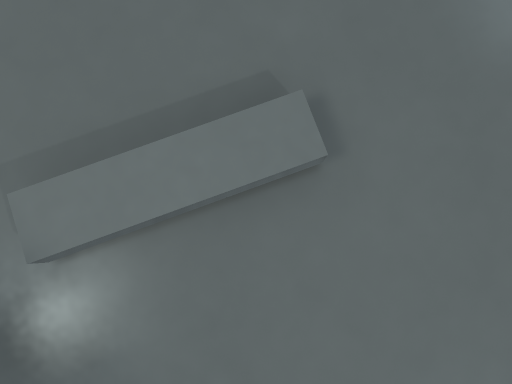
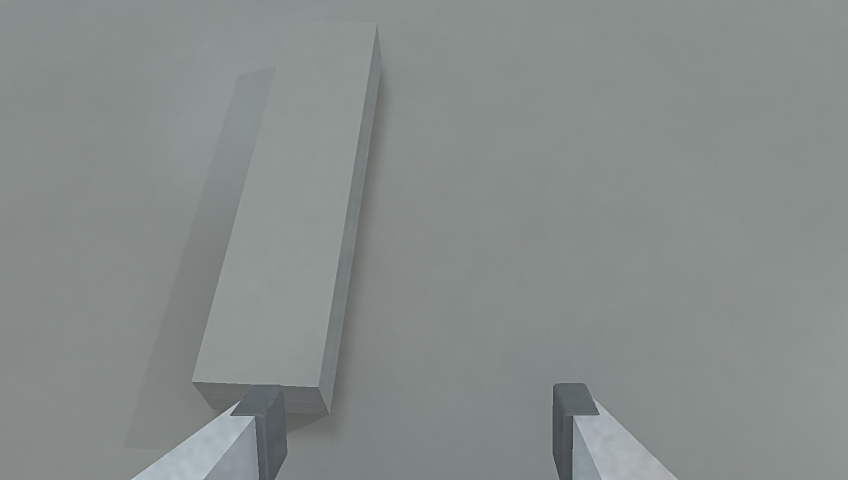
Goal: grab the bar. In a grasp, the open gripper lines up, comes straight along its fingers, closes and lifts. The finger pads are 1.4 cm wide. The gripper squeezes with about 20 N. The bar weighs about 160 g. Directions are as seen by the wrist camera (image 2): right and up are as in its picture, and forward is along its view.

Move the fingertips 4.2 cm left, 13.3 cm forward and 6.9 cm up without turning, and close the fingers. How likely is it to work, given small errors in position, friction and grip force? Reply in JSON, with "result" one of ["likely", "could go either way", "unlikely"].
{"result": "likely"}

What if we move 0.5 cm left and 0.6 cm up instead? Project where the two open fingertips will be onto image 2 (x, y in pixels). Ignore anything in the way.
[265, 391] and [530, 390]

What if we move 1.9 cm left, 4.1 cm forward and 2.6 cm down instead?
[246, 478] and [456, 479]

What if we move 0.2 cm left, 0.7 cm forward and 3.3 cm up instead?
[285, 270] and [539, 266]

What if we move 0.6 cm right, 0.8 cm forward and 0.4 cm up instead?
[319, 395] and [572, 394]

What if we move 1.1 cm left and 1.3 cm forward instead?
[251, 406] and [495, 405]

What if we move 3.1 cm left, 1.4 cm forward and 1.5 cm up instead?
[165, 344] and [407, 342]

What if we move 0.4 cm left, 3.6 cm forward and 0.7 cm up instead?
[297, 362] and [514, 361]

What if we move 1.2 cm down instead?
[286, 473] and [552, 473]
